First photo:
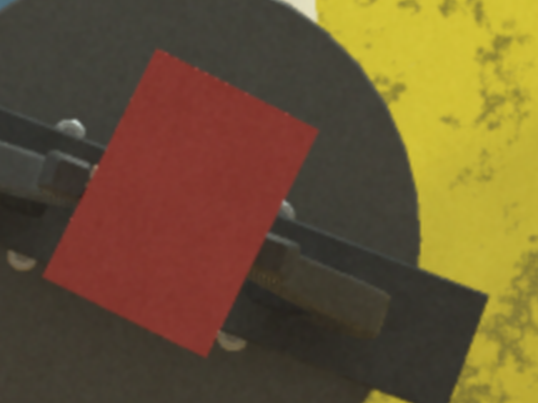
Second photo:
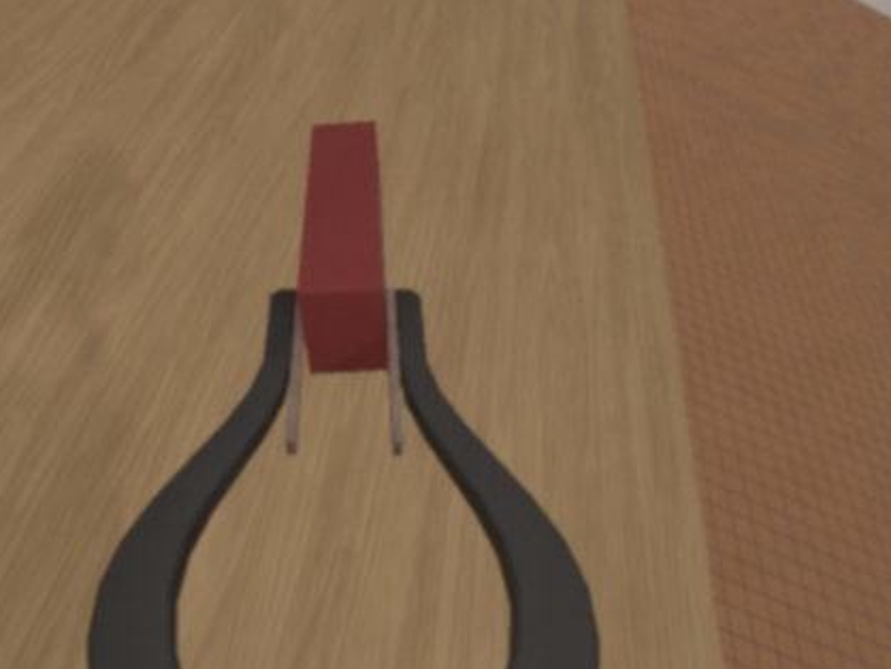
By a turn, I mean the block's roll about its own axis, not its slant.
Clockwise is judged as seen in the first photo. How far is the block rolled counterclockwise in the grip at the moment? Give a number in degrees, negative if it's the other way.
-5.5

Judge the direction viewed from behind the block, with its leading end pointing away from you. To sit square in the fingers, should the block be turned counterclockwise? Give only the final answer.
no

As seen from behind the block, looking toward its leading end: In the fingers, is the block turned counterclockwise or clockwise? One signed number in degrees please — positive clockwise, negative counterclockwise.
-5.5
